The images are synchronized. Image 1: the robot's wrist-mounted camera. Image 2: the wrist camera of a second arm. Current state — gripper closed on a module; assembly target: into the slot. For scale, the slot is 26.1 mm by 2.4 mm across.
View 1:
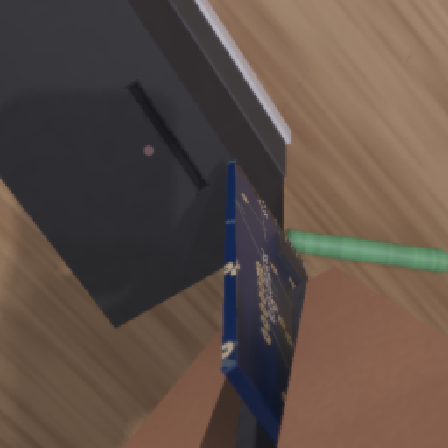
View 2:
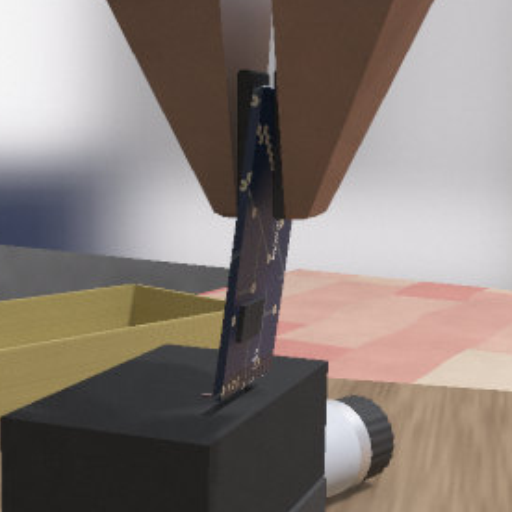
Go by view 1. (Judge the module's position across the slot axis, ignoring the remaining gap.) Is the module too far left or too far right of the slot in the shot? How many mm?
Right, 22.8 mm
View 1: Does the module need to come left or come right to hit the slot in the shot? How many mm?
Left, 22.8 mm
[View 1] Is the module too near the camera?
No
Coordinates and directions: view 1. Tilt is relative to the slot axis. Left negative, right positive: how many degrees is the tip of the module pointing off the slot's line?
-4°
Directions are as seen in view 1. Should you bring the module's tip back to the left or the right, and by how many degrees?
The right, 4°
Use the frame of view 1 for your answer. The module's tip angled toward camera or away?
away
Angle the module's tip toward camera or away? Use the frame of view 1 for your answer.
toward
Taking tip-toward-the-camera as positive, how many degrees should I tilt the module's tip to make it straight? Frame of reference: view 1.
5 degrees
